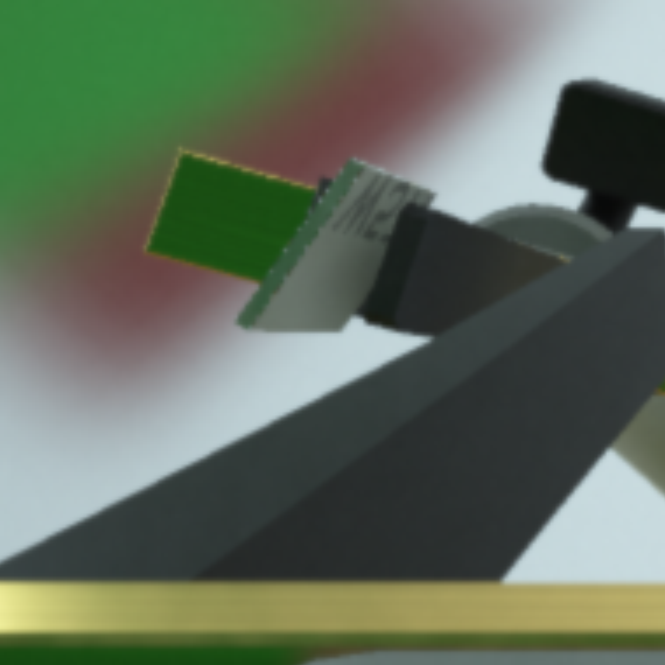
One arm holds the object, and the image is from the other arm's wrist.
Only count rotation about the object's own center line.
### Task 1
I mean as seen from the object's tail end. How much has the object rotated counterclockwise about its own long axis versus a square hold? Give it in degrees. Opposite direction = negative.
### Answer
+16.0
